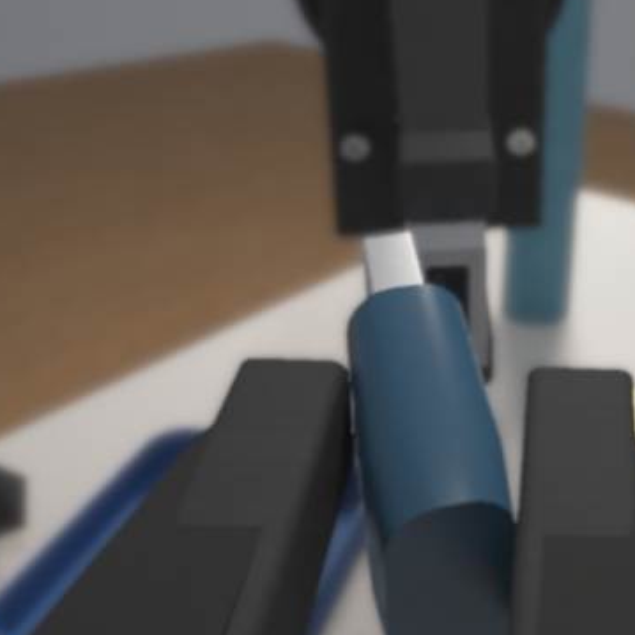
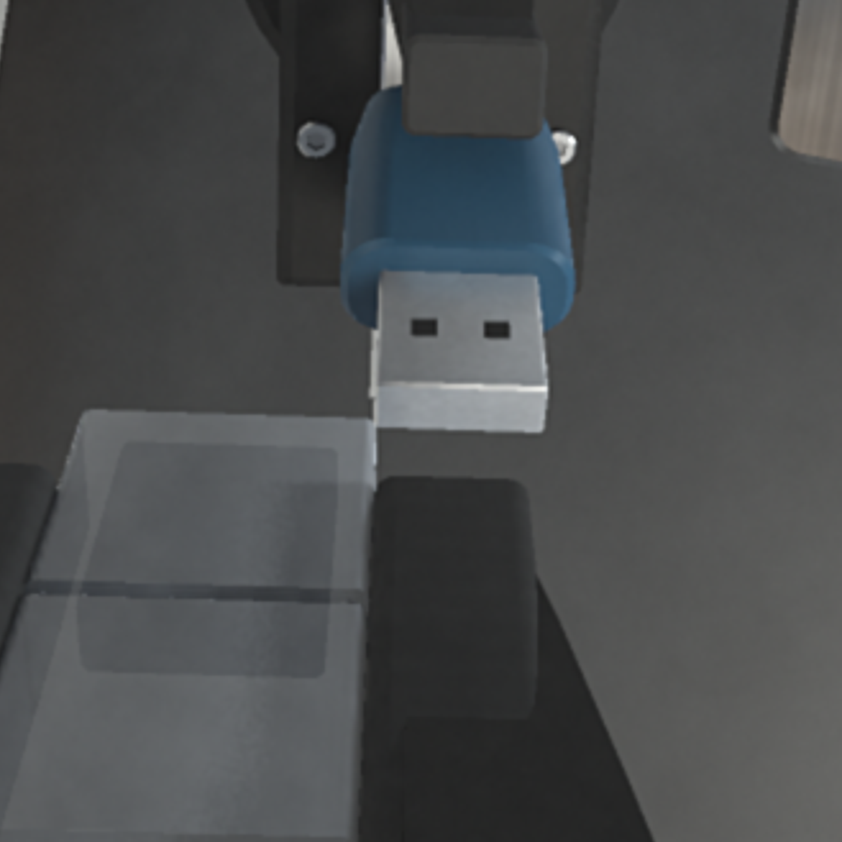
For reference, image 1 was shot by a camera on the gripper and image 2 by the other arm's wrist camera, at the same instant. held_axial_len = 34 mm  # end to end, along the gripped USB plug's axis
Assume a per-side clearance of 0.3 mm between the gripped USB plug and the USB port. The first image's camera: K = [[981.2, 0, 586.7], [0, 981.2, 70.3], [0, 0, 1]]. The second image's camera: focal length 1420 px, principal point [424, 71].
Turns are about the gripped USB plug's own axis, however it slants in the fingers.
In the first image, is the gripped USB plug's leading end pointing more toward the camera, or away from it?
away
